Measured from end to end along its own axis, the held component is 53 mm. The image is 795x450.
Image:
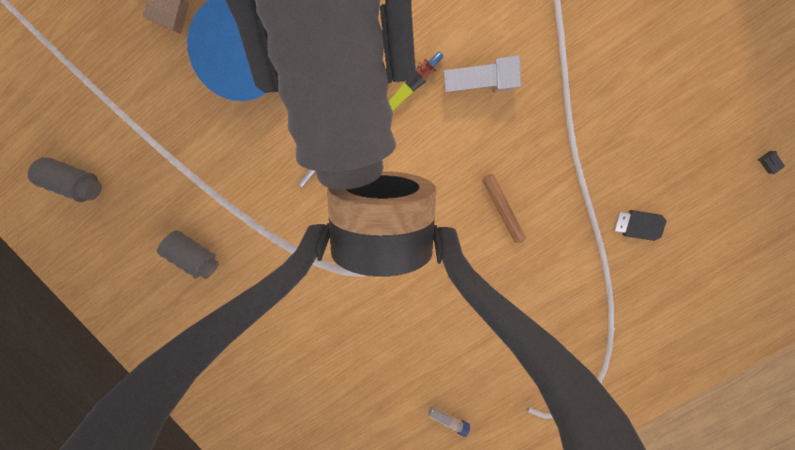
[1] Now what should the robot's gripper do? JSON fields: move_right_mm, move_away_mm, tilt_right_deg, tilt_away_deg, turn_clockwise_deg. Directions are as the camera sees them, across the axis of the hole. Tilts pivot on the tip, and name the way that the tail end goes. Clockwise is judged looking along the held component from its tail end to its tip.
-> {"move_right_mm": 10.1, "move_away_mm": -1.0, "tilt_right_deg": 7, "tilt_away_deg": 9, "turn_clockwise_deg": 0}
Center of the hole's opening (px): (382, 185)
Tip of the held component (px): (350, 174)
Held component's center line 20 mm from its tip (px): (339, 113)
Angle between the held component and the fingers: 0 deg
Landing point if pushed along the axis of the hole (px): (351, 185)
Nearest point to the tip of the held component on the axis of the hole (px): (382, 174)
